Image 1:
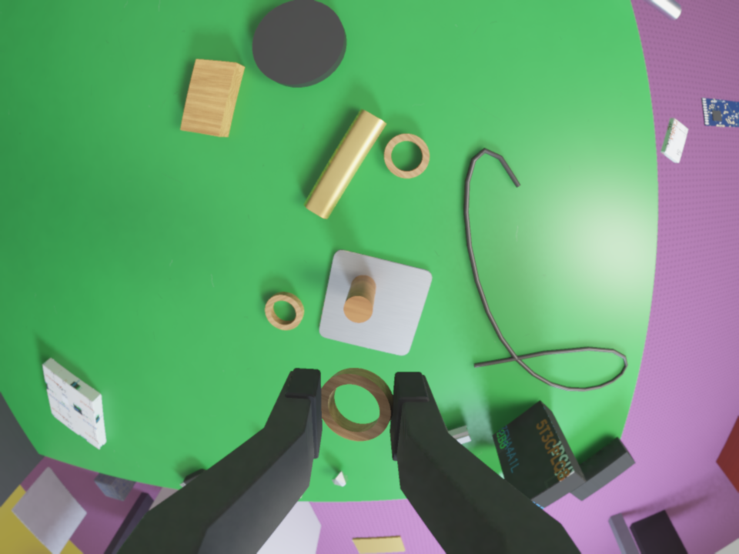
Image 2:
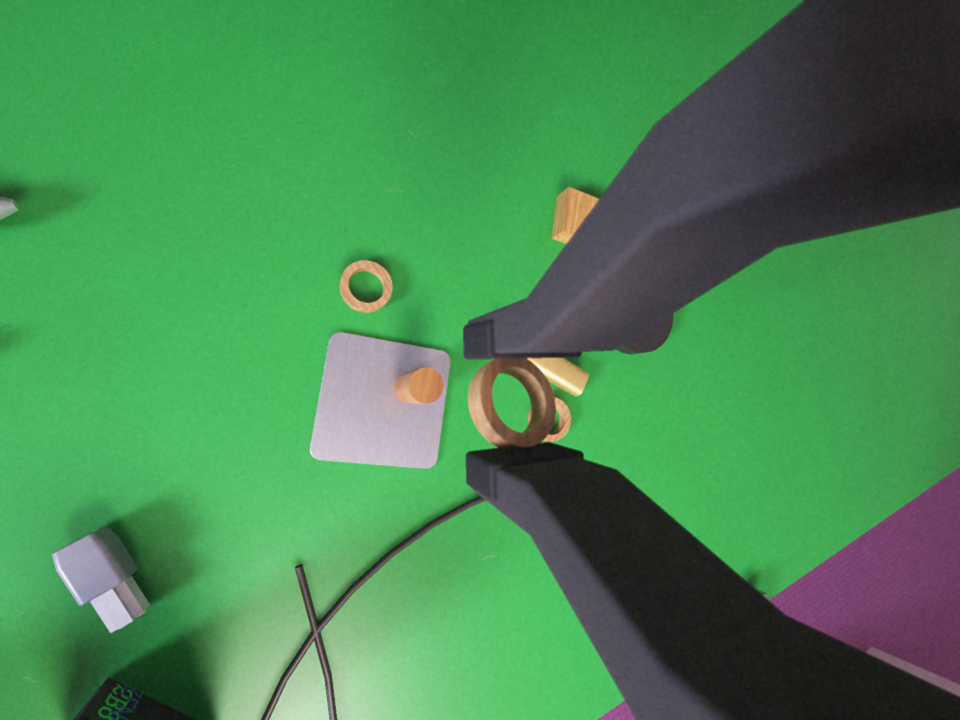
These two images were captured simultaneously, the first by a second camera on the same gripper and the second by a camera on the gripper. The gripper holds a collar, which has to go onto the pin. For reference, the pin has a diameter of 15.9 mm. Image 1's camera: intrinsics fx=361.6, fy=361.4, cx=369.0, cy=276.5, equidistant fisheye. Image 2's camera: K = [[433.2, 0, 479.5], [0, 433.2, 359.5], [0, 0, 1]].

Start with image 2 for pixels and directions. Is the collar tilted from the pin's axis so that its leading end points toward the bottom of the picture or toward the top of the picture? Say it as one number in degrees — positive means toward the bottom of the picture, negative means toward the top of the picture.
13
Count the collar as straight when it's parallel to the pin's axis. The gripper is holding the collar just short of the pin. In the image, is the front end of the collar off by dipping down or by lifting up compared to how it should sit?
down
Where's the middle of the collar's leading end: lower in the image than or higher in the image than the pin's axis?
Lower
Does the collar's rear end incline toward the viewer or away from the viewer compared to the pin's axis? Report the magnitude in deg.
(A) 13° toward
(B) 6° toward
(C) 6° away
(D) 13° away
D
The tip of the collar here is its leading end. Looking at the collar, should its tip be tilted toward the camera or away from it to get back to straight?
away
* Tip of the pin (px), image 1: [358, 309]
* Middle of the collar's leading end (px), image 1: [358, 401]
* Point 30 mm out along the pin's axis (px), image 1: [351, 337]
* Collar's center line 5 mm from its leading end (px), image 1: [354, 407]
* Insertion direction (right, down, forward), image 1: [0.07, -0.34, 0.94]
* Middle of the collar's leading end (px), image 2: [506, 404]
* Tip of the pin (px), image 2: [426, 385]
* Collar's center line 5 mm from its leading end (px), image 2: [517, 400]
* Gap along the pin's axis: 77 mm
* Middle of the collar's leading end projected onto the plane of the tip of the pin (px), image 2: [430, 403]
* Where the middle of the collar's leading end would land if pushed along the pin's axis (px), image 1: [372, 307]
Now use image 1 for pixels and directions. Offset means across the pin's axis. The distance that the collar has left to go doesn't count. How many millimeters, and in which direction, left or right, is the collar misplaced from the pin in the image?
7 mm, right
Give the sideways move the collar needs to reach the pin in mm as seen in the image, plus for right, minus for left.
-7 mm
